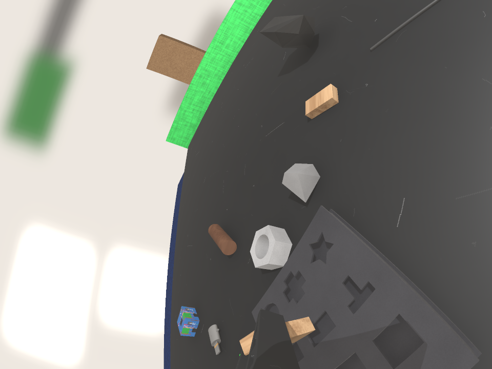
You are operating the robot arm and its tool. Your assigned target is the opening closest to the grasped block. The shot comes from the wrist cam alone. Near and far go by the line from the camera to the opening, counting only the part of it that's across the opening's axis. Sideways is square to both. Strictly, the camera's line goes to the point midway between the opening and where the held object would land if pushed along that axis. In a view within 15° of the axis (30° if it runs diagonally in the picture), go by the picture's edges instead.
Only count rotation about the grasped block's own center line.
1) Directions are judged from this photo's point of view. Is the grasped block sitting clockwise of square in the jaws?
Yes

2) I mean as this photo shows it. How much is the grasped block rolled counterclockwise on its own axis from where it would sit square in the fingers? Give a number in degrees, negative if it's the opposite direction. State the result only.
-27

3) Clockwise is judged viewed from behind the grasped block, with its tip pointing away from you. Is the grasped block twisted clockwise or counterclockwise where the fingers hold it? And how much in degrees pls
Clockwise, 27°

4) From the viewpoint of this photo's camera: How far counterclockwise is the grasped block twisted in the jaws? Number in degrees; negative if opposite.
-27
